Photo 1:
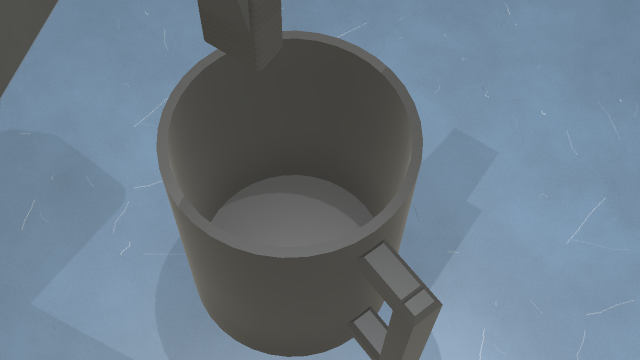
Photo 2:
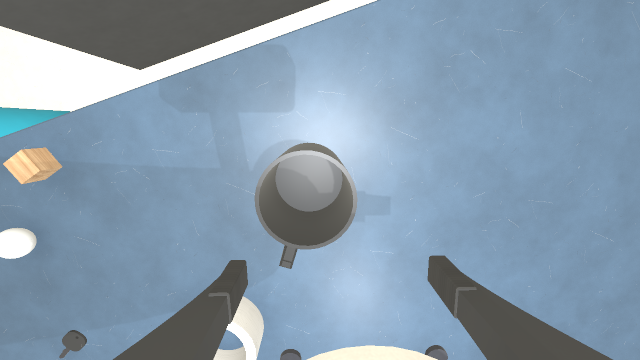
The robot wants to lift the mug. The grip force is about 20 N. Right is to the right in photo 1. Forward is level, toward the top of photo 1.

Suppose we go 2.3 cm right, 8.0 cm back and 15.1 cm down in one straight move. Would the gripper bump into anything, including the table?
No
